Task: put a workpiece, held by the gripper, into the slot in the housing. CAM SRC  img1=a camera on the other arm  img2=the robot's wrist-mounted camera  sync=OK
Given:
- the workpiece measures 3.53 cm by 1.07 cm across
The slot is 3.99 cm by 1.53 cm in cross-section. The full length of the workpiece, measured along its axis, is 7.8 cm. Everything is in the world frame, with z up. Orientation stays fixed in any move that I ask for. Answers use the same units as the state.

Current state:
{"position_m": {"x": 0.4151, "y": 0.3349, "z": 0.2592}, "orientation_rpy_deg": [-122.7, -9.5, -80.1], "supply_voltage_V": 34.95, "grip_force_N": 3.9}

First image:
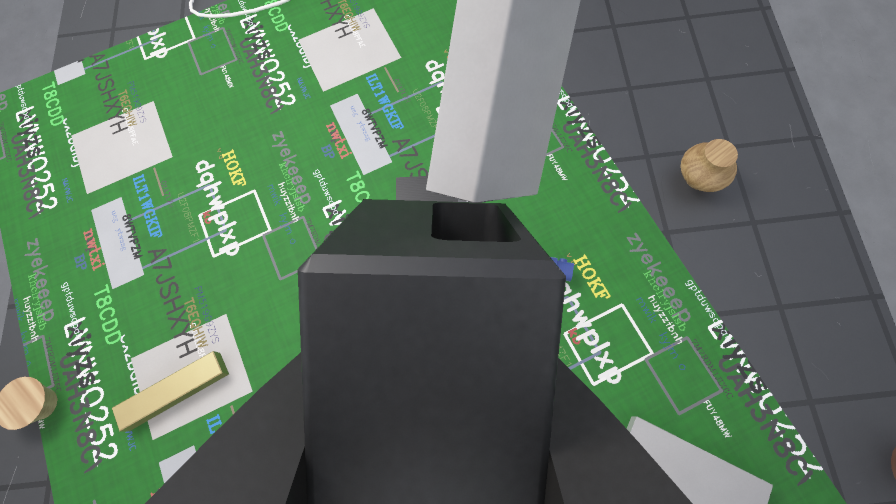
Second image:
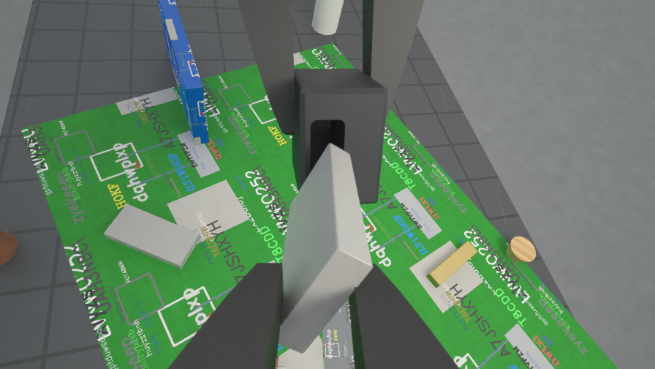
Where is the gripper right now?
{"x": 0.4151, "y": 0.3349, "z": 0.2592}
